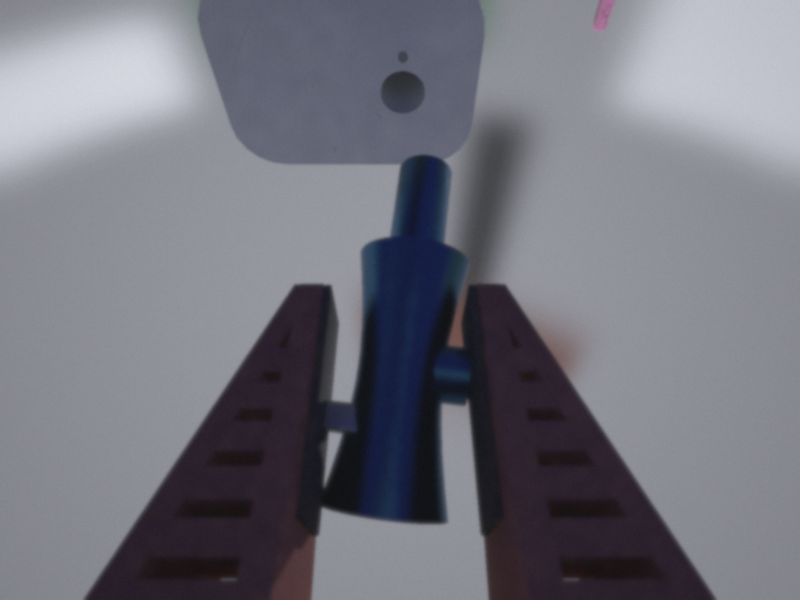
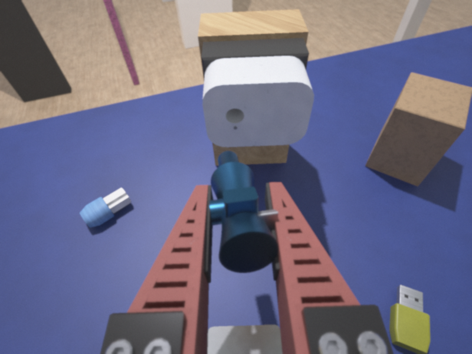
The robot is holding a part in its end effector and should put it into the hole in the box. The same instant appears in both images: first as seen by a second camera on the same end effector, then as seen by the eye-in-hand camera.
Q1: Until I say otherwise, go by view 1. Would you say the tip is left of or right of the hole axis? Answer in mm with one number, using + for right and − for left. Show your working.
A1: Tip at (425, 170), hole at (402, 93)
Gap along the axis ≈ 27.3 mm
Pushed straight in, it lands at (421, 84)
Its miss has a component of 19.0 px right
Scale that way ≈ 4.86 px/mm
Offset = 19.0 / 4.86 = 3.9 mm
So: 3.9
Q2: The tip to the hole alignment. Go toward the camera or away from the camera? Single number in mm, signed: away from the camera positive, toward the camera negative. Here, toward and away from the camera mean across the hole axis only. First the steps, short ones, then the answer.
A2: View 1: tip at (425, 170), hole at (402, 93)
View 2: tip at (227, 159), hole at (234, 116)
Let g be the gap along the axis, d the offset away from view 1's camera, and s the offset to the right in view 1
s ≈ 3.9 mm
In view 1 it looks 11.9 mm out along the axis: 0.5 g + 0.87 d - 0.03 s = 11.9
In view 2 it looks 18.5 mm out along the axis: 0.62 g - 0.78 d + 0.04 s = 18.5
Solving: g = 27.3 mm, d = -1.9 mm
So: 1.9
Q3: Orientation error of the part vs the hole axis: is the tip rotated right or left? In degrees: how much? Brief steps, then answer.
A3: Tip at (425, 170)
50 mm back along its center line: (386, 485)
If it were straight, that would be at (441, 475)
The difference has a component of 57.7 px left
At about 8.34 px/mm, that's 57.7 / 8.34 = 6.9 mm
Its tail end leans asin(6.9 / 50) = 8° that way, so its tip points right
So: Right, 8°
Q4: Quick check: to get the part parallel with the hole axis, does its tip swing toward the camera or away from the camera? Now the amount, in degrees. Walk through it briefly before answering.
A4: If it were straight, the part would be seen about 38° from end-on
It's seen about 55° from end-on
Its tail end leans 55 - 38 = 17° away from the camera, so its tip points toward the camera
So: Away, 17°
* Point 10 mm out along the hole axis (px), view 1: (402, 121)
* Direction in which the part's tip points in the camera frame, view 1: [0.12, -0.94, 0.32]
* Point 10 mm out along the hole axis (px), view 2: (235, 129)
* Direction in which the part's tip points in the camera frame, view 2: [-0.14, -0.55, 0.82]
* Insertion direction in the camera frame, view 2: [-0.02, -0.78, 0.63]
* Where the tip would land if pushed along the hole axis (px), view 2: (227, 119)
